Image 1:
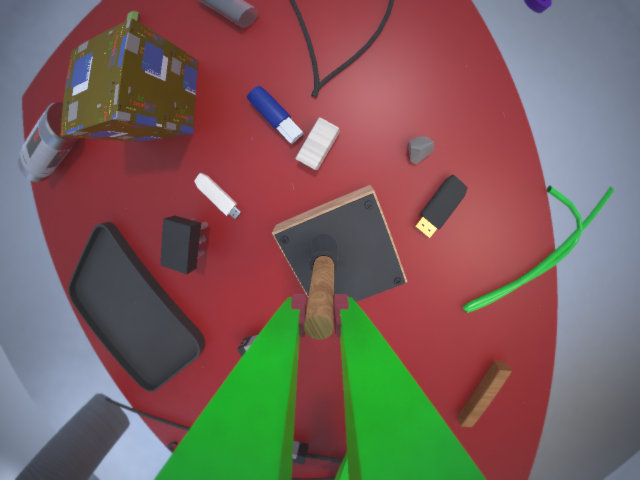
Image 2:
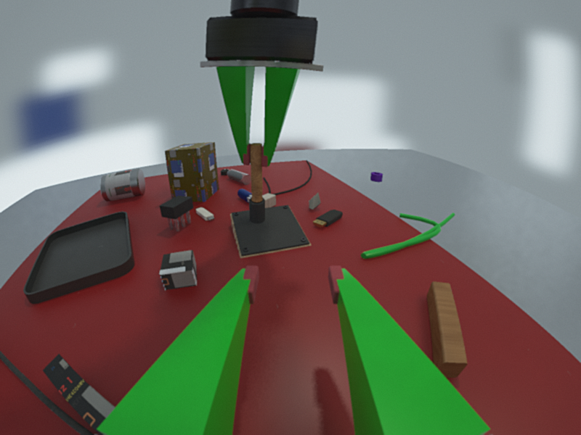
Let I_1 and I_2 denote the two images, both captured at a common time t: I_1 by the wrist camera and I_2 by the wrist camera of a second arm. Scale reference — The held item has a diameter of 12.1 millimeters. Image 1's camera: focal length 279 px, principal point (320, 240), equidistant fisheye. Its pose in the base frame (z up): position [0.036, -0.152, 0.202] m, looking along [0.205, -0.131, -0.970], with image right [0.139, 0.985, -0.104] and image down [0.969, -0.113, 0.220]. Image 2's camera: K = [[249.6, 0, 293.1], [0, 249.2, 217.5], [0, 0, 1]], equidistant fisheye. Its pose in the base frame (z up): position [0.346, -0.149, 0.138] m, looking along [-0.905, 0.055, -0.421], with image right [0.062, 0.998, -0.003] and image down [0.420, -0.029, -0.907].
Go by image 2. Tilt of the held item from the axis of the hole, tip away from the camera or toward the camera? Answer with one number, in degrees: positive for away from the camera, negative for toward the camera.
-5
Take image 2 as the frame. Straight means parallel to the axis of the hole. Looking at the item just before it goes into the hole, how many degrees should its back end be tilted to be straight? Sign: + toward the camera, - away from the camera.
+5°
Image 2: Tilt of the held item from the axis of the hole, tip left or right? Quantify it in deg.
0°
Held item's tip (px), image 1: (323, 265)
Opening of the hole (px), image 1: (323, 264)
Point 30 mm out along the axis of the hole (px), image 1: (323, 292)
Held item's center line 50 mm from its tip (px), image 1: (320, 310)
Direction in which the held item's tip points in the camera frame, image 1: [0.05, -0.32, 0.95]
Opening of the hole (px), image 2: (256, 200)
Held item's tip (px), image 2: (257, 199)
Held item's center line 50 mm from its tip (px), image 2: (256, 156)
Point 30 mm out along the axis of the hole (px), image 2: (256, 176)
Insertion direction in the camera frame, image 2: [-0.07, 0.81, 0.59]
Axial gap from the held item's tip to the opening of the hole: 1 mm
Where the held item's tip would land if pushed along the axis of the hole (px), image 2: (257, 200)
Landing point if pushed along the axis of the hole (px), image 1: (323, 264)
